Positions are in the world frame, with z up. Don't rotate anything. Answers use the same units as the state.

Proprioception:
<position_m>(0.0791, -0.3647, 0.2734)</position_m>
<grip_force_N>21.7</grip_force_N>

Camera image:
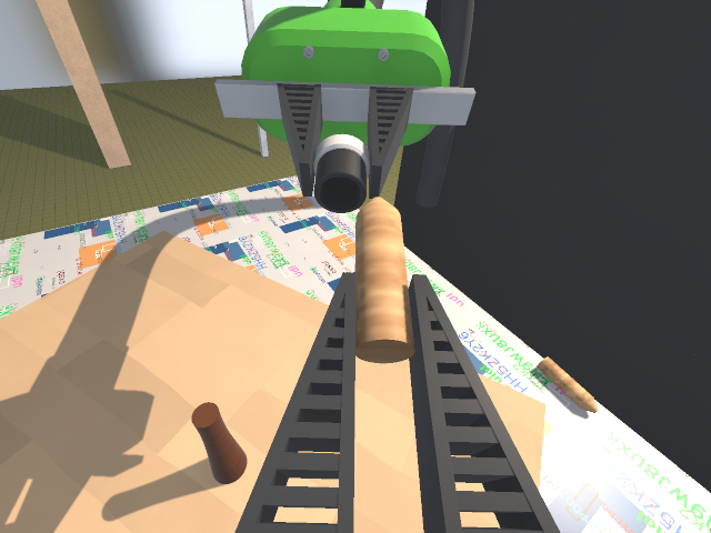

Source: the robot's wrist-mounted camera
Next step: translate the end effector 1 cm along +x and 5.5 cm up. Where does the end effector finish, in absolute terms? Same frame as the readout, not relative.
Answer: (0.0891, -0.3647, 0.3284)
